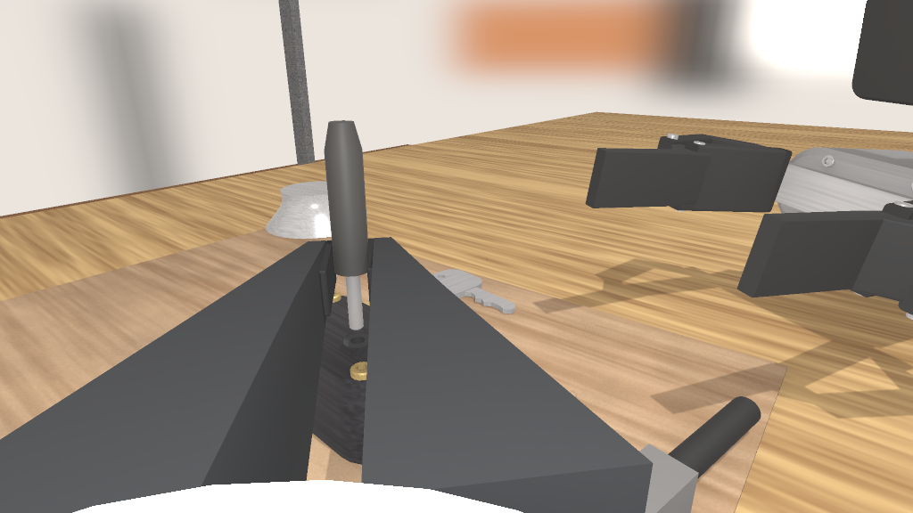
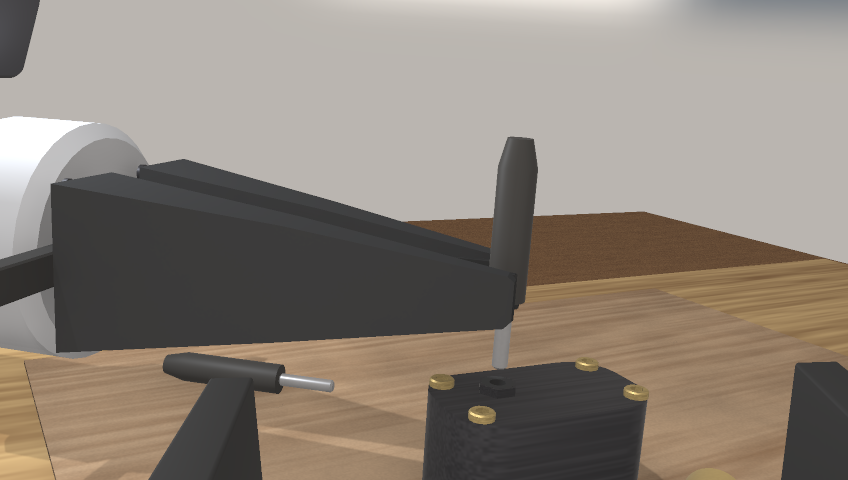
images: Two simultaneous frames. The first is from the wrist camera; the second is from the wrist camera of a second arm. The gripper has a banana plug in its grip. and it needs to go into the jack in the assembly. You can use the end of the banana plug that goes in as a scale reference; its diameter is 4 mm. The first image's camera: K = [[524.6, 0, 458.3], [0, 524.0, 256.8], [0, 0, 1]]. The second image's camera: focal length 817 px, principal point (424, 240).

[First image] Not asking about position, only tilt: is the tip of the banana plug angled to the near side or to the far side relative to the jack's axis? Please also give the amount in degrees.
0 deg

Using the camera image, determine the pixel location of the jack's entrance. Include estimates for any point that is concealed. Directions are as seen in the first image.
(357, 340)

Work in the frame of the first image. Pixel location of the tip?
(356, 328)

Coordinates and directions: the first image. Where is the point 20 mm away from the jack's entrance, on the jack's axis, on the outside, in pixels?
(352, 277)

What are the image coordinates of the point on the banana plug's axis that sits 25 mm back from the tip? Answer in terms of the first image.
(350, 246)

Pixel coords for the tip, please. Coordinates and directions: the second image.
(499, 367)

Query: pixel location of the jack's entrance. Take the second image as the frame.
(497, 382)

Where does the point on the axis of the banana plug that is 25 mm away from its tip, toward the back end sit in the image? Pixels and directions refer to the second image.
(508, 272)

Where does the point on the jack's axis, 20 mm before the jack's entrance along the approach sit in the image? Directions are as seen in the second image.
(504, 306)

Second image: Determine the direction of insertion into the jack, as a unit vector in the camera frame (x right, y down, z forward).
[-0.06, 0.98, 0.21]

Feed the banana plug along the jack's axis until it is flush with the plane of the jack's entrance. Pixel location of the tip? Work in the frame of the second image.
(498, 382)

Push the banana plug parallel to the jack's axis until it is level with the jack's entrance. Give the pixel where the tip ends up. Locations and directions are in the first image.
(357, 340)
